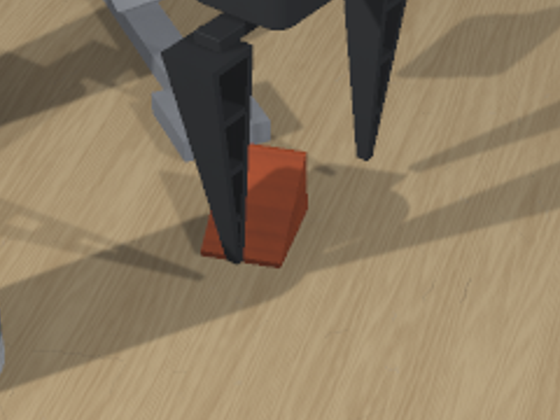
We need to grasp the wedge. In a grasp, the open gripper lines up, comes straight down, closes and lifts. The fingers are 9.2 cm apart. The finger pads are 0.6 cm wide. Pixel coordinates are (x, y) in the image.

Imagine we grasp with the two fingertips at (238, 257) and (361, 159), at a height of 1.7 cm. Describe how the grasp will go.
It slips out as the fingers close.
